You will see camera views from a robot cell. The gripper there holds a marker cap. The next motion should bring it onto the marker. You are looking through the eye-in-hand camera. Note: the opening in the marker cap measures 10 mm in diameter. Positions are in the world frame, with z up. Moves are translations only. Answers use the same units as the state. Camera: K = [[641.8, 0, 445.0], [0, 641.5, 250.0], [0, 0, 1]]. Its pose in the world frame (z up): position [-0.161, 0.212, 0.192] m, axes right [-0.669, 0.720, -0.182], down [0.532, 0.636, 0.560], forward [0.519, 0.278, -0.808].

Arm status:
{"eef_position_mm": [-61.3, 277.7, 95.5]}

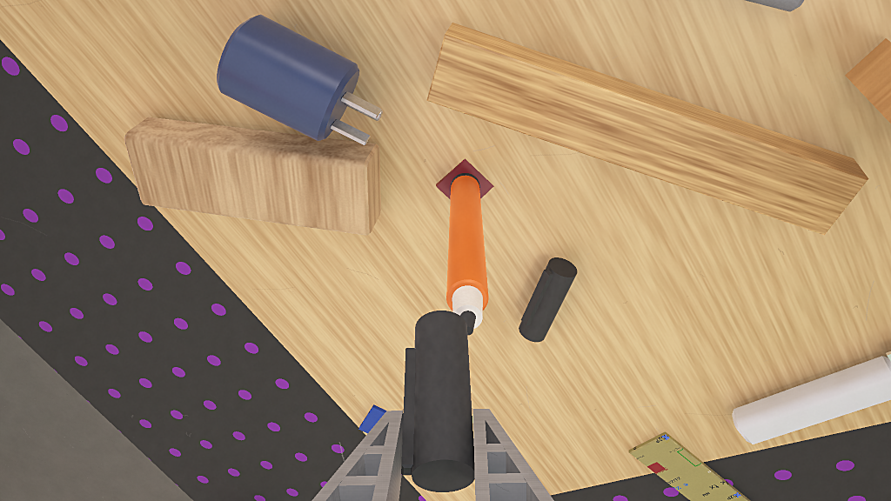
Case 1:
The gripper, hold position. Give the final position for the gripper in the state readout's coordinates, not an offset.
[-61.3, 277.7, 95.5]

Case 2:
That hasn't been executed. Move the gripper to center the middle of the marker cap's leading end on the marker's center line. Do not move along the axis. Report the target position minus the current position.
[-2.5, 7.4, -0.6]
